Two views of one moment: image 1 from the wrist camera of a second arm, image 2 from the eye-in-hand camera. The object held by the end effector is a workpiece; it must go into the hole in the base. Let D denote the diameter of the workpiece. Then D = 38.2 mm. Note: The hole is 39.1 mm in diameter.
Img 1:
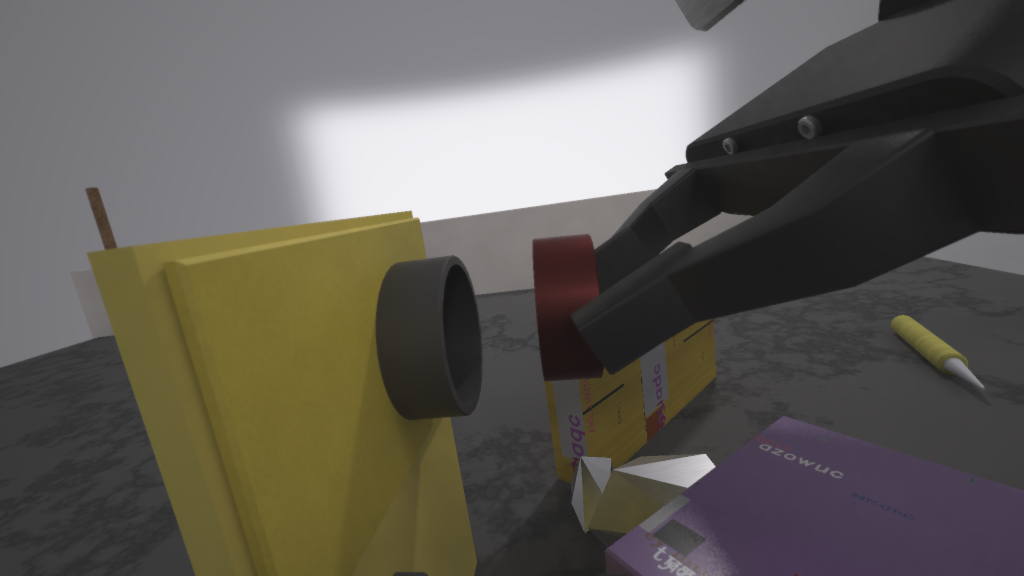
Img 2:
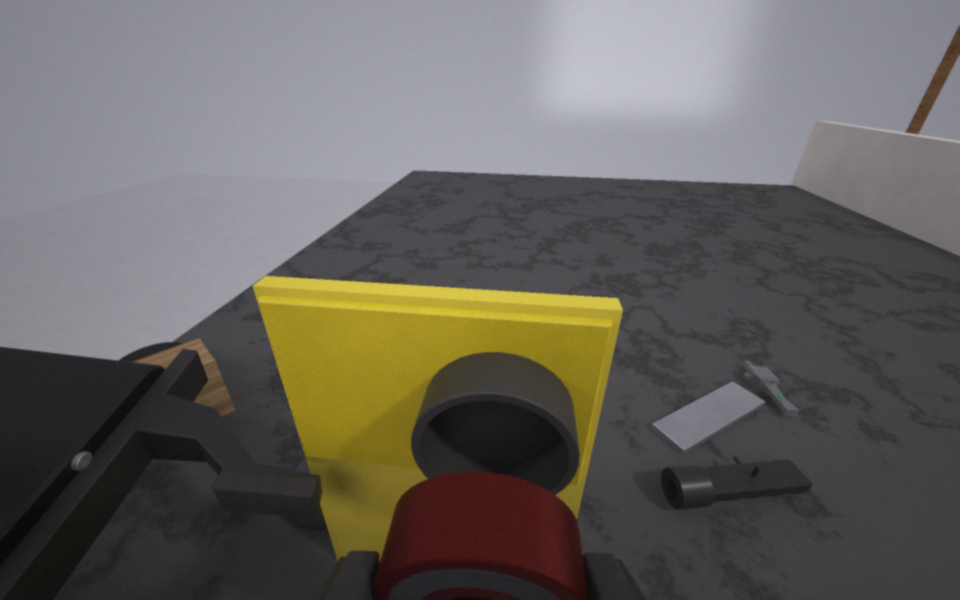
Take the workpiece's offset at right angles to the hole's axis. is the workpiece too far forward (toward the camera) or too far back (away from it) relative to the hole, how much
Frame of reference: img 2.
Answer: too far forward, 4.5 mm

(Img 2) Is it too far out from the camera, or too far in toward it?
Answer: Too far in toward the camera, 4.5 mm.

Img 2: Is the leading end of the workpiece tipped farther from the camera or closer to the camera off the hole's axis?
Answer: Closer

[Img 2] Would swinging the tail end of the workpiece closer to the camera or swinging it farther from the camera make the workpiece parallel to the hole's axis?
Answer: Closer
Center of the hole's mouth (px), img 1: (464, 333)
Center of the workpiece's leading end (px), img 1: (539, 309)
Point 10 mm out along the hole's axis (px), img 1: (499, 329)
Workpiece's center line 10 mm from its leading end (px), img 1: (576, 306)
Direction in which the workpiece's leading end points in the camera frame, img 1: [-0.99, 0.08, 0.10]
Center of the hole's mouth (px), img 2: (493, 456)
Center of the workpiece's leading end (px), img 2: (484, 529)
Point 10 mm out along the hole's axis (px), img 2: (489, 492)
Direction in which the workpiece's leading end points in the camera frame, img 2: [0.09, -0.52, 0.85]
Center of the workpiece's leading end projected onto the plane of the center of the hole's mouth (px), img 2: (493, 444)
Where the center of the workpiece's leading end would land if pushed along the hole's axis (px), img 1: (462, 317)
